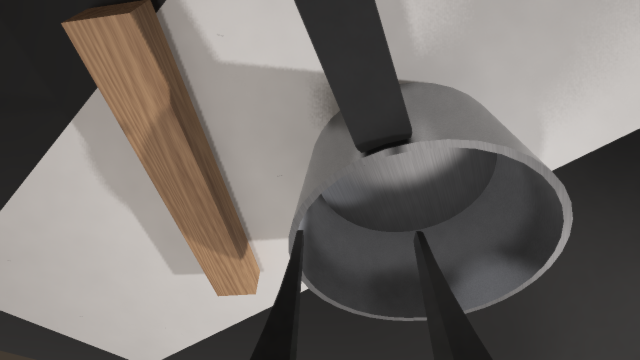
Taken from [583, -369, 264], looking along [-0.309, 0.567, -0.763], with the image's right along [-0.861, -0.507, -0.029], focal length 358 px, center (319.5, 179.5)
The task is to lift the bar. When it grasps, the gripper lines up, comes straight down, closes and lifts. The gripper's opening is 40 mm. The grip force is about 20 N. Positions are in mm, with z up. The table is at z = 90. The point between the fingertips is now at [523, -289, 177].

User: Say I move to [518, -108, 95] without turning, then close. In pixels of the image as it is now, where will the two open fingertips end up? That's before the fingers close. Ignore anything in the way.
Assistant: [209, 283] and [257, 284]

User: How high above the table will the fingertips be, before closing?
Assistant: 5 mm

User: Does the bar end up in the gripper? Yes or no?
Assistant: No

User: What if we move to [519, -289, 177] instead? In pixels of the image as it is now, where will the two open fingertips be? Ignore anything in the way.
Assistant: [312, 237] and [422, 239]

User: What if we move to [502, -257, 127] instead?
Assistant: [315, 210] and [389, 210]
